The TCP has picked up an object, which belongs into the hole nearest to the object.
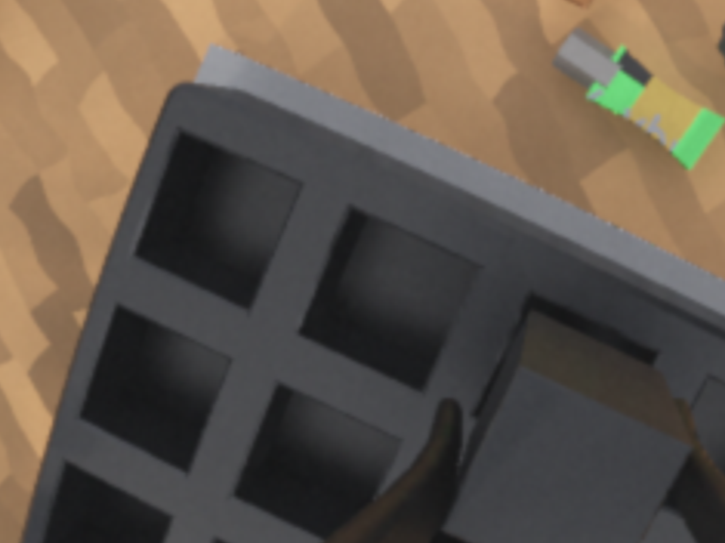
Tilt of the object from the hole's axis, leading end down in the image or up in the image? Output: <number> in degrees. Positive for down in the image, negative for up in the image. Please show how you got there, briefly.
Leading end at [564, 403]
50 mm back along its center line: [565, 487]
If it were straight, that would be at [565, 488]
The difference has a component of 0.4 px up in the image
At about 6.04 px/mm, that's 0.4 / 6.04 = 0.1 mm
Its rear end leans asin(0.1 / 50) = 0° that way
Answer: 0
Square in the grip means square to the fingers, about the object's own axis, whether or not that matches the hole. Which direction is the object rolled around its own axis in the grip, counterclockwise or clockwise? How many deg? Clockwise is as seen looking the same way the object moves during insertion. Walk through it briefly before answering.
Across its leading end, its midline runs from [502, 374] to [626, 433]
Square in the fingers, that would run from [495, 403] to [634, 404]
So it's rolled about 26° clockwise
Answer: clockwise, 26°
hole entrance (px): [565, 386]
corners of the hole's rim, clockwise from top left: [531, 293], [659, 354], [596, 475], [471, 417]
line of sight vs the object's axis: 15°
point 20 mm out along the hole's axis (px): [565, 411]
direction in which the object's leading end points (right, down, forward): [0.05, -0.23, 0.97]
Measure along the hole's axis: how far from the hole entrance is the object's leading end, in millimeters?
Can't tell exactly when looking along the axis: probably 0 to 19 mm. A side view would help.
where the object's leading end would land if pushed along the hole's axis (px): [564, 386]
